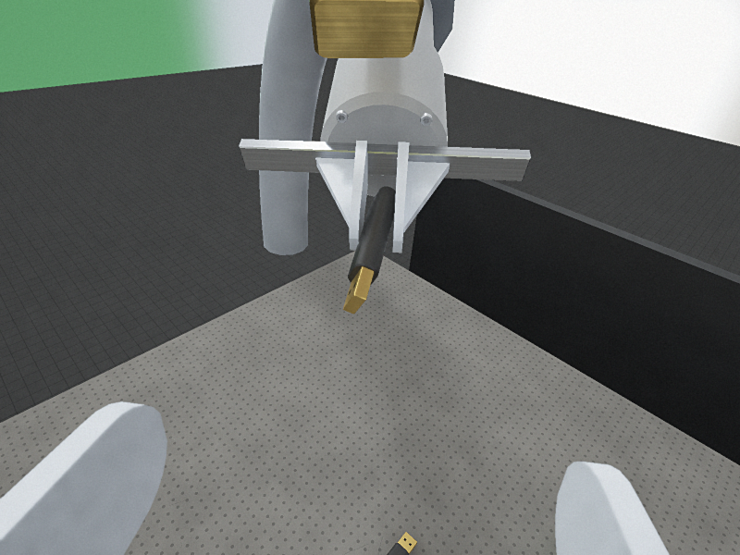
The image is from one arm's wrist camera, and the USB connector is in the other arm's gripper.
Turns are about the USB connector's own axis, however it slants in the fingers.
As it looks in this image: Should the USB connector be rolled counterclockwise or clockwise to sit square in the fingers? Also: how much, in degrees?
22° counterclockwise
